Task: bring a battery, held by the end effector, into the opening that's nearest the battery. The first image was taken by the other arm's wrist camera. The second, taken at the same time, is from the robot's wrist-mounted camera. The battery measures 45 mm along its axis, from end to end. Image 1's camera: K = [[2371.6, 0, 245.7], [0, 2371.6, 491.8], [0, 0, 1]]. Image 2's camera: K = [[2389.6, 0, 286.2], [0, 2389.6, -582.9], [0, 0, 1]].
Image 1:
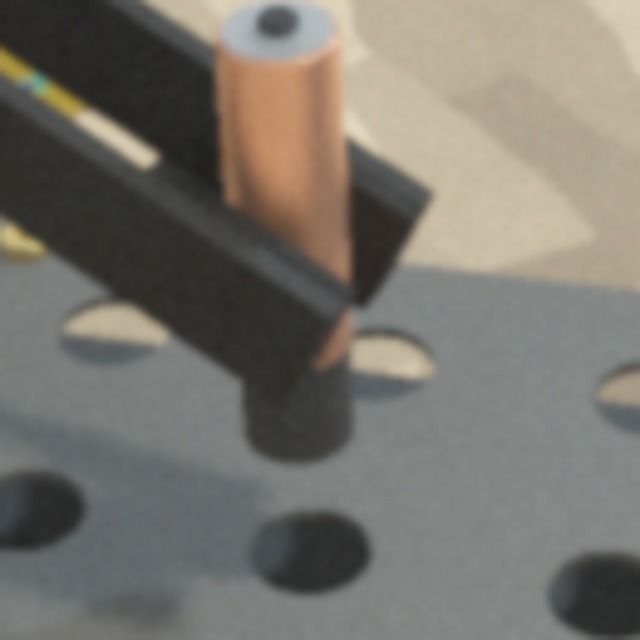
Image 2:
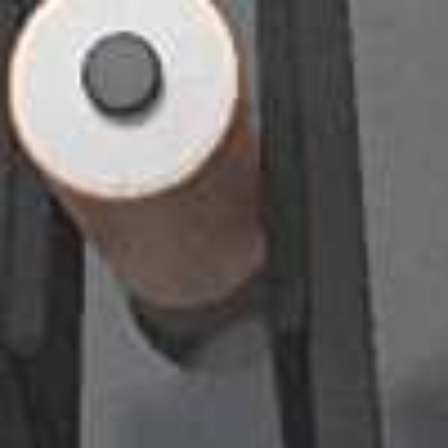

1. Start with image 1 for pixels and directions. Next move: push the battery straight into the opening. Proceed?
Yes. It's lined up and straight, so slide it straight in.
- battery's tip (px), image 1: (299, 431)
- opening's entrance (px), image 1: (310, 551)
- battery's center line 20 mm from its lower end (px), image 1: (290, 262)
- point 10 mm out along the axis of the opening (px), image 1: (306, 476)
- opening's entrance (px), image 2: (217, 274)
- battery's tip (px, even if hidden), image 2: (199, 243)
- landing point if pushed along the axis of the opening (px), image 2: (217, 283)
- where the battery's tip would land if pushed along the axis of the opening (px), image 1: (305, 549)

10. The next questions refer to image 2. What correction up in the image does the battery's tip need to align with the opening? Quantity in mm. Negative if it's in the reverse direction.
+0.5
